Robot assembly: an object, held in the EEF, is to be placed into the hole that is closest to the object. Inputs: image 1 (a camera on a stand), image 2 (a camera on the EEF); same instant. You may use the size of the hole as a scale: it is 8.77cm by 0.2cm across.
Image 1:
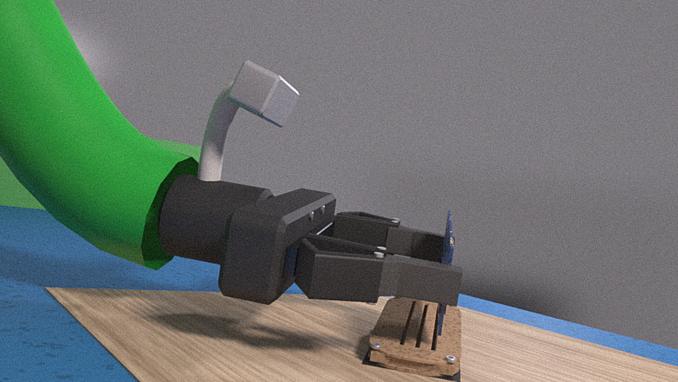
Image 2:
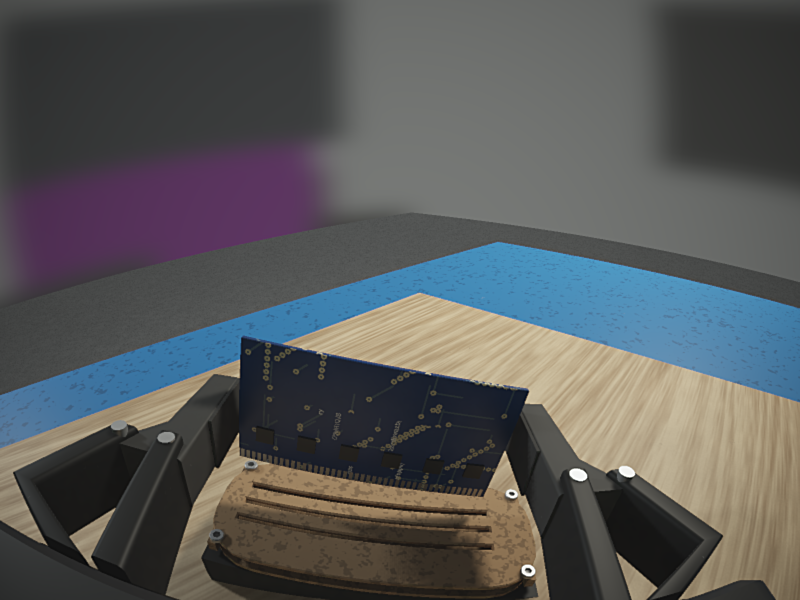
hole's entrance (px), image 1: (436, 324)
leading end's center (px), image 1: (439, 304)
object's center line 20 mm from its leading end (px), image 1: (444, 271)
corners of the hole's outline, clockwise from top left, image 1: (437, 305), (440, 305), (434, 349), (430, 348)
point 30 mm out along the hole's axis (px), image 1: (442, 273)
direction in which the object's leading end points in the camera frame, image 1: [-0.10, 0.97, 0.20]
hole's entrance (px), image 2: (368, 503)
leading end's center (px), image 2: (362, 480)
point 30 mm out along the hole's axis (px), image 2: (373, 442)
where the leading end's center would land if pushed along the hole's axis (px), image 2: (361, 502)
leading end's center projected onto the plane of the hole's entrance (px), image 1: (437, 323)
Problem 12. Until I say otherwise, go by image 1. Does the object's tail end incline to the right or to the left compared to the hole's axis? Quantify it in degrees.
right, 1°
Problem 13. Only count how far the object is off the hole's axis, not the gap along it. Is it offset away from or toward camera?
Away
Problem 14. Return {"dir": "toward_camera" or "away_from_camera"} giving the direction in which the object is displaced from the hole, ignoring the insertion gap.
{"dir": "away_from_camera"}
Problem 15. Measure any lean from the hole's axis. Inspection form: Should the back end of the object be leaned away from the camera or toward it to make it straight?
The back end should be leaned 6° away from the camera.
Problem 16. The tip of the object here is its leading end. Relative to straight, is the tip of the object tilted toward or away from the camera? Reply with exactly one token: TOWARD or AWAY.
AWAY
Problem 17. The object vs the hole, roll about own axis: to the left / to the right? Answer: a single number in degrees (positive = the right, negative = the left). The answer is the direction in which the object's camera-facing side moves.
3
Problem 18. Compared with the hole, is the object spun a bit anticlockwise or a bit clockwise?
anticlockwise
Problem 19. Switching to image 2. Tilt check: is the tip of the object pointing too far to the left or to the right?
left
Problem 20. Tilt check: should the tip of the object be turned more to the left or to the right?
right
